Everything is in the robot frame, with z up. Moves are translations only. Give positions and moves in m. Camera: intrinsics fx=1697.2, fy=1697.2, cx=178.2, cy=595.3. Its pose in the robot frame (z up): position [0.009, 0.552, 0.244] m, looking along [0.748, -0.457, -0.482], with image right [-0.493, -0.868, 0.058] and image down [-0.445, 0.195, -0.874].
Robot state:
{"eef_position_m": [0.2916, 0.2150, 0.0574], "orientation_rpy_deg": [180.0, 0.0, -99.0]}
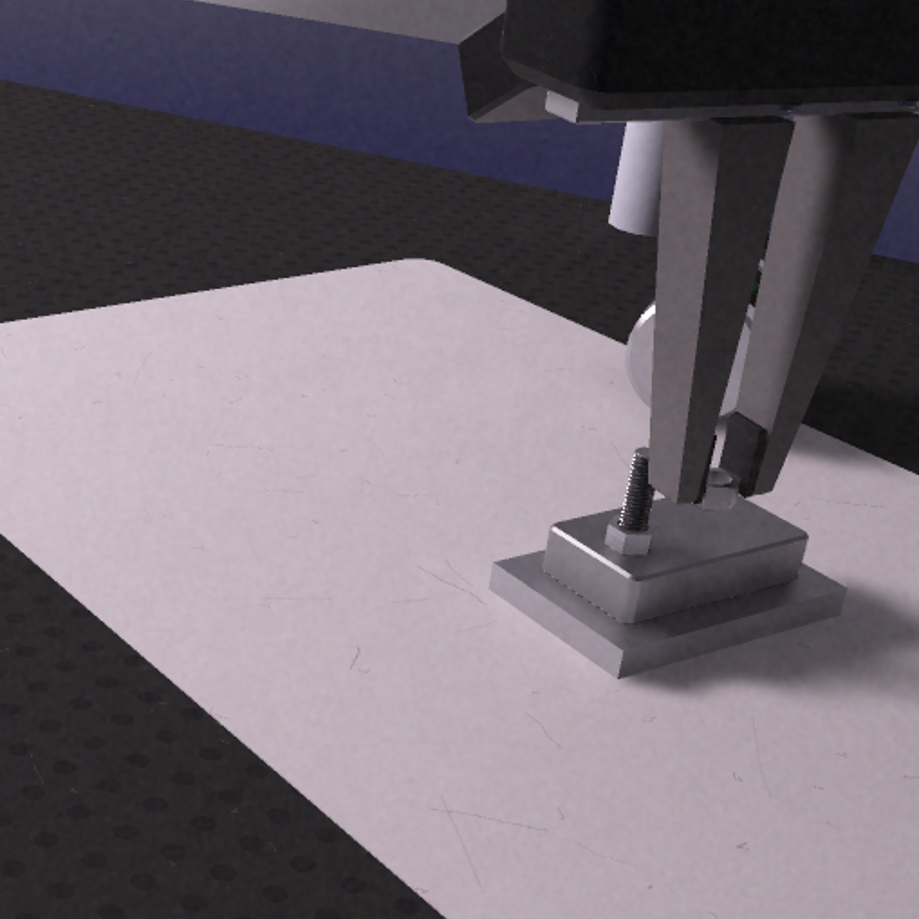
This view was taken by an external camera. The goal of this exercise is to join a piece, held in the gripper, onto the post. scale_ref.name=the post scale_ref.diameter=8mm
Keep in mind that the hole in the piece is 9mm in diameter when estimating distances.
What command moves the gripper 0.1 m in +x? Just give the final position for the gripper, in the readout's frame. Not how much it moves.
[0.3916, 0.2150, 0.0574]
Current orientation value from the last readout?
[180.0, 0.0, -99.0]
